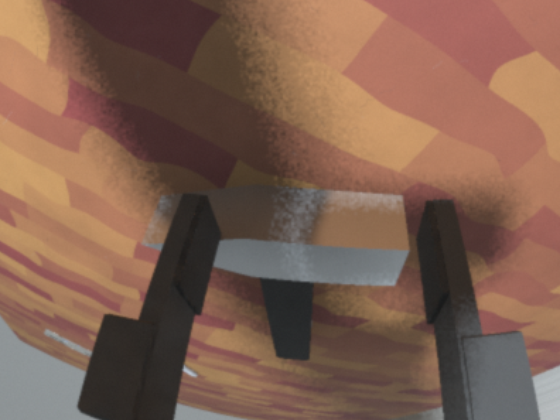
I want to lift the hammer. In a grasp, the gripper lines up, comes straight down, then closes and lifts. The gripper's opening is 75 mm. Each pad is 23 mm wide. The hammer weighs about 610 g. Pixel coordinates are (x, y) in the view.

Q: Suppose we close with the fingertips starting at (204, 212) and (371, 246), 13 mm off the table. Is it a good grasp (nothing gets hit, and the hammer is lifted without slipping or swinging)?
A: No.
